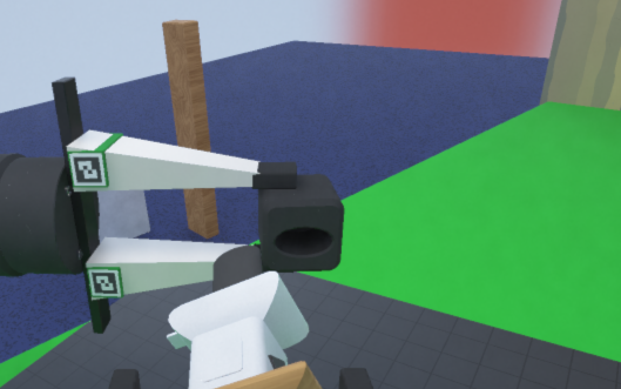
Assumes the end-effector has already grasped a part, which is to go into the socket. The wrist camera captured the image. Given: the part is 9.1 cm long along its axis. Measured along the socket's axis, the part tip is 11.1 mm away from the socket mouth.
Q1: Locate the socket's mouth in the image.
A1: [303, 242]
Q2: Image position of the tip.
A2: [236, 257]
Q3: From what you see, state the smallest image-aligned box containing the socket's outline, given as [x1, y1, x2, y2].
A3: [275, 228, 332, 256]
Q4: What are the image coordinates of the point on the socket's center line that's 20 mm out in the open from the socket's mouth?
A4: [310, 264]
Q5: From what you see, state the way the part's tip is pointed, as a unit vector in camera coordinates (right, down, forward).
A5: [0.04, -0.59, 0.81]
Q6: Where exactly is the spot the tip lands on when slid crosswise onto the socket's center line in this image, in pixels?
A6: [307, 254]
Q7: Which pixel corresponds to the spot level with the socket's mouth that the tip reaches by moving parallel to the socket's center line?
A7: [236, 245]
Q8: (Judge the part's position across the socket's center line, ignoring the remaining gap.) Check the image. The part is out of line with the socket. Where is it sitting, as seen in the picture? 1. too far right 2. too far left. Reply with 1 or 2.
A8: 2
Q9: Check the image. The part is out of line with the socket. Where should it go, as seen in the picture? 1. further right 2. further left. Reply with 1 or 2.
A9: 1
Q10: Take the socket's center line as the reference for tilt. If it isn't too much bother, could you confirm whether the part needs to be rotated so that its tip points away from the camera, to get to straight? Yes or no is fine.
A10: Yes
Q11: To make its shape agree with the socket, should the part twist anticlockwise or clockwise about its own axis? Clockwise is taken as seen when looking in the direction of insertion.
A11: clockwise
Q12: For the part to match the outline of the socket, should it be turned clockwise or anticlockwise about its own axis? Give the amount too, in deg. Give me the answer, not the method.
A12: clockwise, 25 deg
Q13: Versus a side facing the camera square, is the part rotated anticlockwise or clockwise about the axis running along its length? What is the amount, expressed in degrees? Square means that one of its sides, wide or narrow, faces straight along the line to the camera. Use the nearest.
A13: anticlockwise, 25 deg
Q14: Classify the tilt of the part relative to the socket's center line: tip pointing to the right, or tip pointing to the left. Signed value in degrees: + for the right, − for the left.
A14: 1
